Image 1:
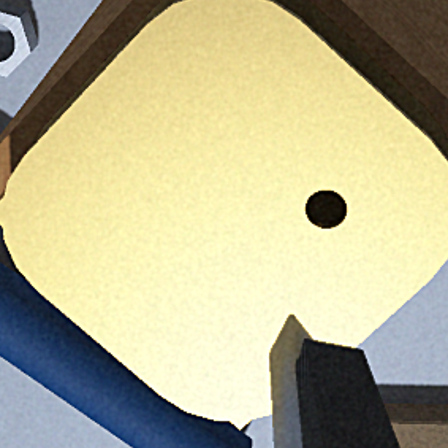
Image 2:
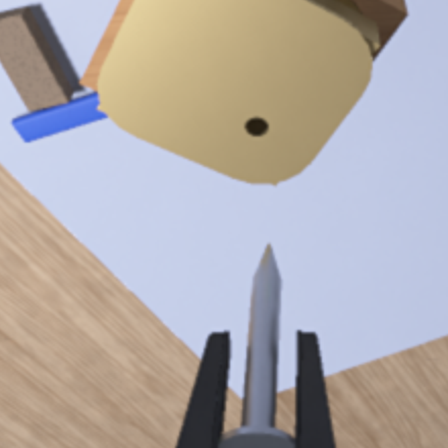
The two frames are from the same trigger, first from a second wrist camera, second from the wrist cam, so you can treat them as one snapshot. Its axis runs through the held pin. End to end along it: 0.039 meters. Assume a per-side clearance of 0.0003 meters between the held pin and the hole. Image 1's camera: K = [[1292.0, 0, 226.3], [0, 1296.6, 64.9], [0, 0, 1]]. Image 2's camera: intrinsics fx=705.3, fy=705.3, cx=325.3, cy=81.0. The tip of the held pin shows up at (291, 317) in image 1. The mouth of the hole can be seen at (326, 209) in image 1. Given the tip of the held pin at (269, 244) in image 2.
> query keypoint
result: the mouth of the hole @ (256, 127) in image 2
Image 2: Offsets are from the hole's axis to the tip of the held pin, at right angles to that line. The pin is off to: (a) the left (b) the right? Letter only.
b
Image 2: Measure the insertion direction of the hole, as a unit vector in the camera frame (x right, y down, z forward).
[-0.02, -0.55, 0.84]
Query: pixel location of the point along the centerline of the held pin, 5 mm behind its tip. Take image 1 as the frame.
(293, 340)
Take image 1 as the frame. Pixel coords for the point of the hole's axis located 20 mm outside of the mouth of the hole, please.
(322, 271)
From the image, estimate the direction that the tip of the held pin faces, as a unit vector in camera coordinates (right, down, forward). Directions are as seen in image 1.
[0.00, -0.32, 0.95]
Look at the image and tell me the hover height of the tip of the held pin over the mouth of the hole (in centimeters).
4.42
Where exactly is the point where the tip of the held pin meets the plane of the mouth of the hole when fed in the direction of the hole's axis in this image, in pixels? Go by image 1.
(306, 169)
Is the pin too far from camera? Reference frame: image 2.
No
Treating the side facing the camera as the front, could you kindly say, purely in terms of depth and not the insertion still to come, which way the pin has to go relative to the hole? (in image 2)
Toward the back
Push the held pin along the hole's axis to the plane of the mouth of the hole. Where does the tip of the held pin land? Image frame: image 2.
(277, 113)
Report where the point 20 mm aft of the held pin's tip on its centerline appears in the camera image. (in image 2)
(263, 336)
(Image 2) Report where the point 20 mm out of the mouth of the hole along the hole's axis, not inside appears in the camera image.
(251, 179)
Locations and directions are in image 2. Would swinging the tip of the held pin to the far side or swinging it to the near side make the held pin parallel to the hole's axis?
far side
